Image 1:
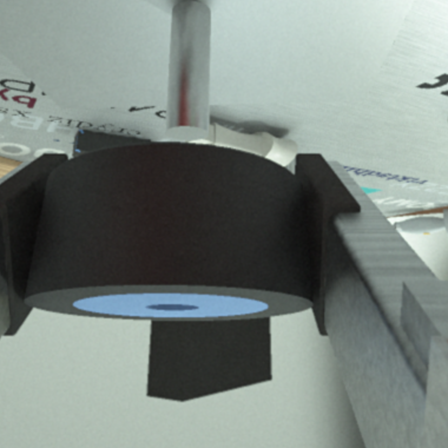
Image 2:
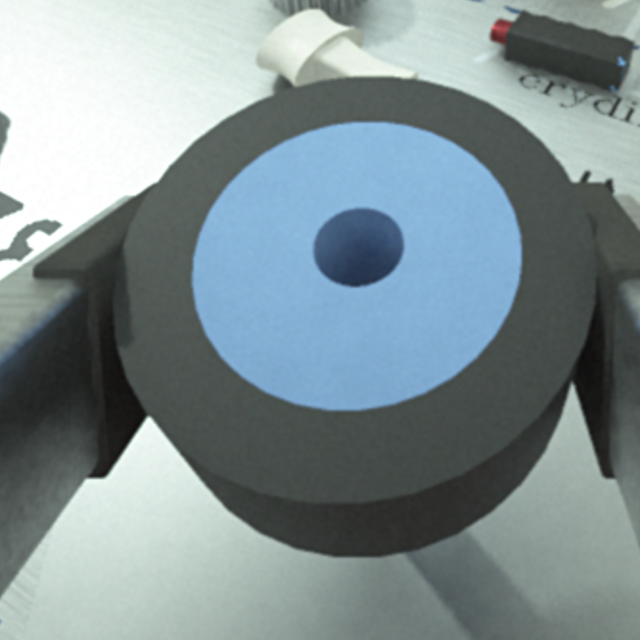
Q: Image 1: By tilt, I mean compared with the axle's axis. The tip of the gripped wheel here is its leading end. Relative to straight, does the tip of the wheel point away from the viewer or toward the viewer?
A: away
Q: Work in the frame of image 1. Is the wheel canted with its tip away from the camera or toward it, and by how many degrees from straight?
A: Tip away from the camera, 7°
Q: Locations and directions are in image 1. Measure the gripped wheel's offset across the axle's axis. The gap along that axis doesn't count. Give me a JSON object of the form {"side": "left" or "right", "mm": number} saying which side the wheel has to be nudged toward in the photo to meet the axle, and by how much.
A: {"side": "right", "mm": 1}
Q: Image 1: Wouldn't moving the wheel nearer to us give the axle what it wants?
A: No
